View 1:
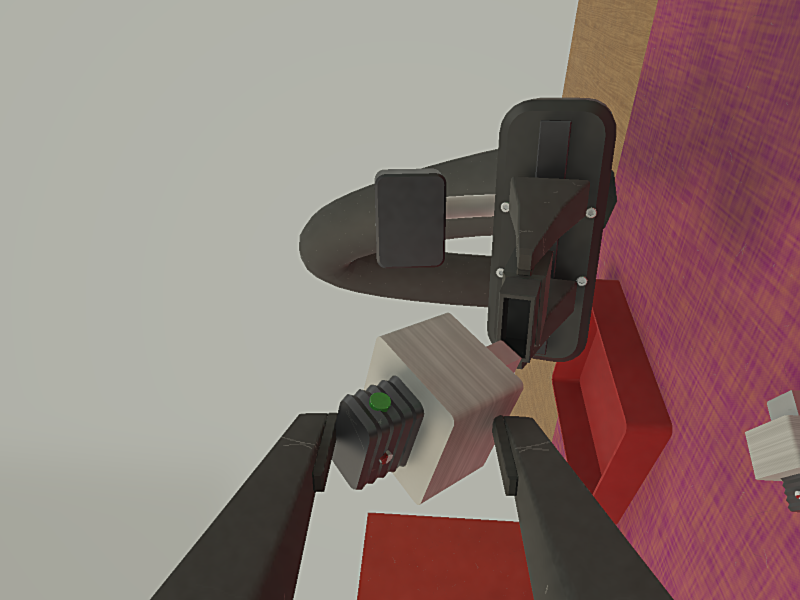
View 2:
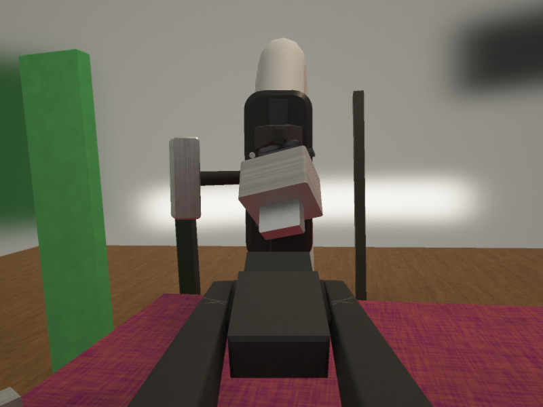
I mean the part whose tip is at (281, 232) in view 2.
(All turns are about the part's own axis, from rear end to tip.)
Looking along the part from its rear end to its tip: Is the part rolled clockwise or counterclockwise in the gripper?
Clockwise
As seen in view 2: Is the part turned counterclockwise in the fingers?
Yes
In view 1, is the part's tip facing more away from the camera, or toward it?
Away
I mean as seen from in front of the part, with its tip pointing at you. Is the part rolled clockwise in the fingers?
No
